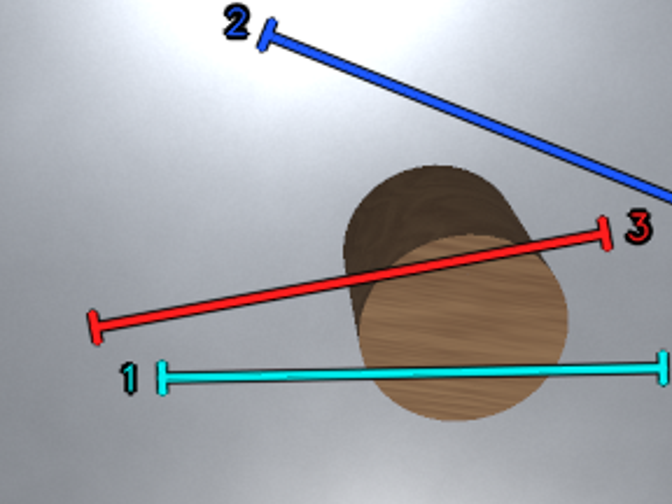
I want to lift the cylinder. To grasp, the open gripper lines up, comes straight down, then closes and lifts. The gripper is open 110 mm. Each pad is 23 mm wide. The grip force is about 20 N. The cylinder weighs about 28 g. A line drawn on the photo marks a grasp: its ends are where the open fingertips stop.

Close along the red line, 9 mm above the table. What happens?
It's held firmly, and lifts cleanly.
